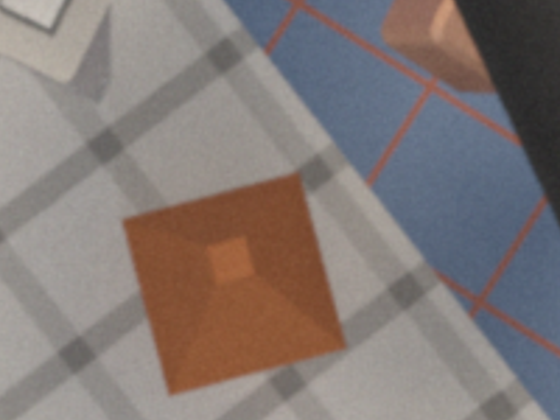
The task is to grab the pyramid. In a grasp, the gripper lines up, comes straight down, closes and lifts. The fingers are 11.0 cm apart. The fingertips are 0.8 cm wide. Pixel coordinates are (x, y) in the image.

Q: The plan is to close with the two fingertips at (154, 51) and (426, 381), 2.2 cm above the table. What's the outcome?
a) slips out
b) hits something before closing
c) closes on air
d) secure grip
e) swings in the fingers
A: a
